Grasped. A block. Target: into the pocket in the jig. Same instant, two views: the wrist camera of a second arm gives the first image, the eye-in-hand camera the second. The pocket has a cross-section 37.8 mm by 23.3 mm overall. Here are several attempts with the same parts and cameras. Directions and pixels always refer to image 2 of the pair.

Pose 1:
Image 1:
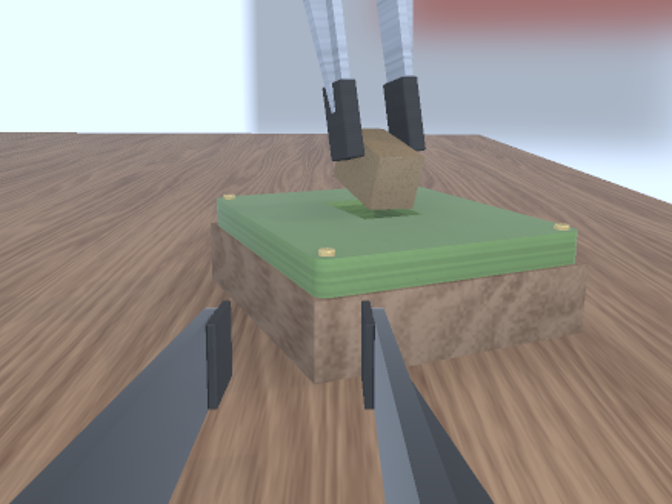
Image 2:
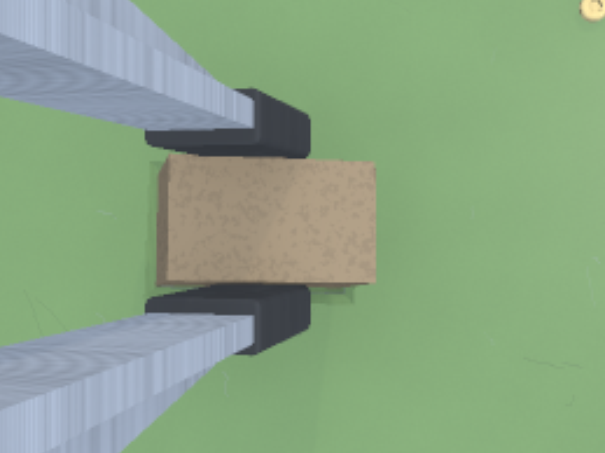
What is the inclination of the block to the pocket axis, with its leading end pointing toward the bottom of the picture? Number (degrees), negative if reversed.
3.4
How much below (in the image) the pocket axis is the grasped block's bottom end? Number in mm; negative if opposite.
0.2
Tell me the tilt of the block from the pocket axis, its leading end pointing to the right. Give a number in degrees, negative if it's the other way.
-15.4
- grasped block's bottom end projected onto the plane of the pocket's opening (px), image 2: (253, 233)
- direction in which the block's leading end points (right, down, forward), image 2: [-0.22, 0.10, 0.97]

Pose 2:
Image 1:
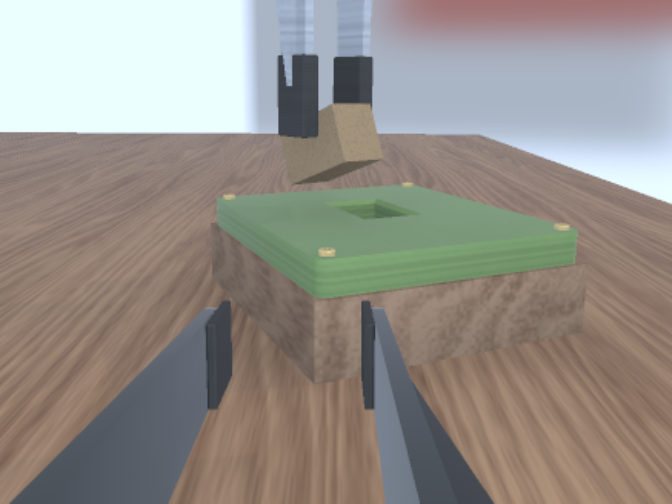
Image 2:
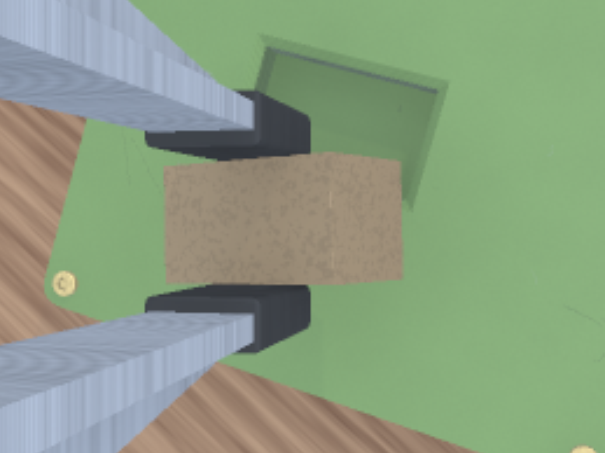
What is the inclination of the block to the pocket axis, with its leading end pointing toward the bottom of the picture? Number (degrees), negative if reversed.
0.6
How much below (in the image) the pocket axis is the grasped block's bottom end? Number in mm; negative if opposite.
21.1
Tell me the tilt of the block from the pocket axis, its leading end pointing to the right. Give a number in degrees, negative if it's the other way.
21.1
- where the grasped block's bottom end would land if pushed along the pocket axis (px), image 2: (336, 222)
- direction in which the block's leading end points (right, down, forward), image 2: [0.58, 0.01, 0.81]

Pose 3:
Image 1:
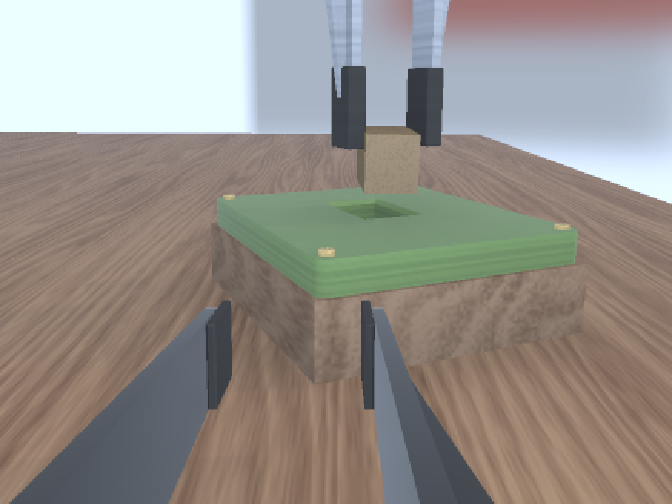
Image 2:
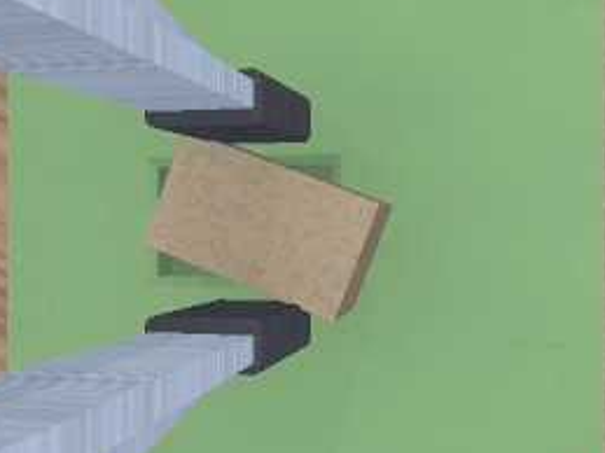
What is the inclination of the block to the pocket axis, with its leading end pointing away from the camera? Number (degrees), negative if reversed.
1.9
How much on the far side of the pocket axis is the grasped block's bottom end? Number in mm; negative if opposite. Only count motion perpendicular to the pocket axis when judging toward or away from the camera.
-12.9
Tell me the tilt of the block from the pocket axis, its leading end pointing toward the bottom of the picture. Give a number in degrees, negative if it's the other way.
-0.2
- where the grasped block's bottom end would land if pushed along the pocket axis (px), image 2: (300, 223)
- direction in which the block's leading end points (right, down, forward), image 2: [0.21, 0.00, 0.98]

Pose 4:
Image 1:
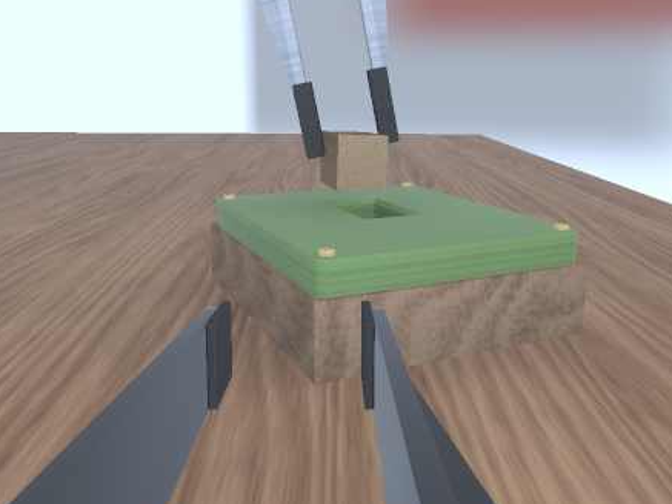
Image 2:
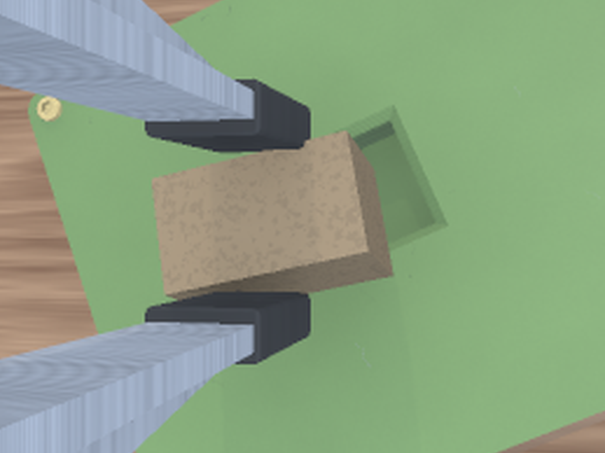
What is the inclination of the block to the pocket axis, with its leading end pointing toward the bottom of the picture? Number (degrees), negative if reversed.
1.7
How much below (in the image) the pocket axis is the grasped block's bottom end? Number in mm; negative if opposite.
8.5
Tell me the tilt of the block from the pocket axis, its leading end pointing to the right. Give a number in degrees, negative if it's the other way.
2.0
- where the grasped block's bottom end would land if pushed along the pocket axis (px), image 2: (304, 249)
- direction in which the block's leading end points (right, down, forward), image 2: [0.29, 0.22, 0.93]
